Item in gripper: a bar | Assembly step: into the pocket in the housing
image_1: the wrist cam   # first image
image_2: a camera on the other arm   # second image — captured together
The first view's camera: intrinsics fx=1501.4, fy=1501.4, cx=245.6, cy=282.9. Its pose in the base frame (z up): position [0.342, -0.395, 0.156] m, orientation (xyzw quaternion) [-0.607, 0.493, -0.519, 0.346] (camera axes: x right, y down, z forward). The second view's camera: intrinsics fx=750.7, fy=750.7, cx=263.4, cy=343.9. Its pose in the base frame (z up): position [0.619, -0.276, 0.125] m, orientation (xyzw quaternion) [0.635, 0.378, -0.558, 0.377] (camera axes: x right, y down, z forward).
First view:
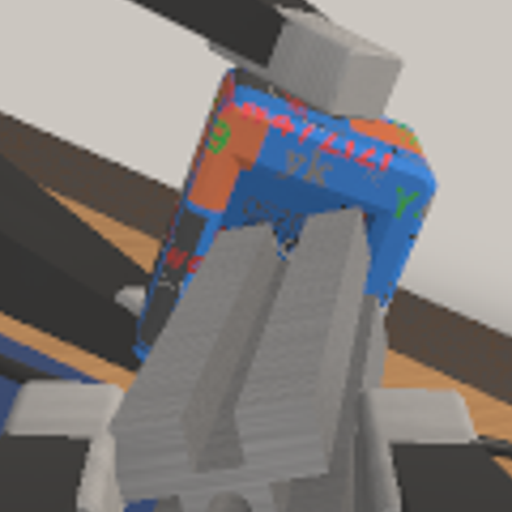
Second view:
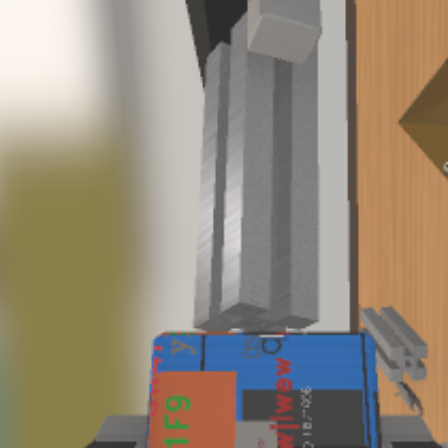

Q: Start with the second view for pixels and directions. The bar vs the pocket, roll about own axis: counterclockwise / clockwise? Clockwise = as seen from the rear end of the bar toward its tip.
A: Counterclockwise
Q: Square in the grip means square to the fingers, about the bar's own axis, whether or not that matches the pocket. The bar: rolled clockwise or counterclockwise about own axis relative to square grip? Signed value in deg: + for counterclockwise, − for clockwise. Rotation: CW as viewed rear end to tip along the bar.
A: 13
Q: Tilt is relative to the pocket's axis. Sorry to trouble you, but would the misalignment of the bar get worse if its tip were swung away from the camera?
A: Yes
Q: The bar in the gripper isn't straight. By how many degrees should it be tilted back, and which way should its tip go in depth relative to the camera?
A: 8°, tip toward the camera
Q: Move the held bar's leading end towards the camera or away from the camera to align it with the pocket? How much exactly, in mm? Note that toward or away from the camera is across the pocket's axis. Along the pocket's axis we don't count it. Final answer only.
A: Towards, 2.6 mm
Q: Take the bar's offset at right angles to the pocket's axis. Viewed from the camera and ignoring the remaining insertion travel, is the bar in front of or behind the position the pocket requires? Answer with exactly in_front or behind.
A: behind
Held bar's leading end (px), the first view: (303, 287)
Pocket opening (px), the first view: (283, 261)
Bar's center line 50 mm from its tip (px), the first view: (258, 423)
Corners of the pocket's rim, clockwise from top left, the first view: (240, 171), (376, 220), (324, 347), (191, 301)
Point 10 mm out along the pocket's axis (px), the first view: (284, 283)
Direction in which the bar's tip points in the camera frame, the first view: [0.13, -0.29, 0.95]
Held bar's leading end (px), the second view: (254, 324)
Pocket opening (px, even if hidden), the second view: (256, 363)
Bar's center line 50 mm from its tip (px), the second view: (259, 127)
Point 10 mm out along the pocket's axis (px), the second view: (257, 320)
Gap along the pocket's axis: 10.3 mm
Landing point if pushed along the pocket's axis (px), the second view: (254, 368)
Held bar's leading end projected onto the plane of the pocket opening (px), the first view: (301, 264)
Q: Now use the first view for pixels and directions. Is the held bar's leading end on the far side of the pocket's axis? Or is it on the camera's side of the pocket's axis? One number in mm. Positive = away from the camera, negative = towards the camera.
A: 0.7
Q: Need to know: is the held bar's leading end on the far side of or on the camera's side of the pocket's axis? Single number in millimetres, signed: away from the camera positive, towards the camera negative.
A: 0.7
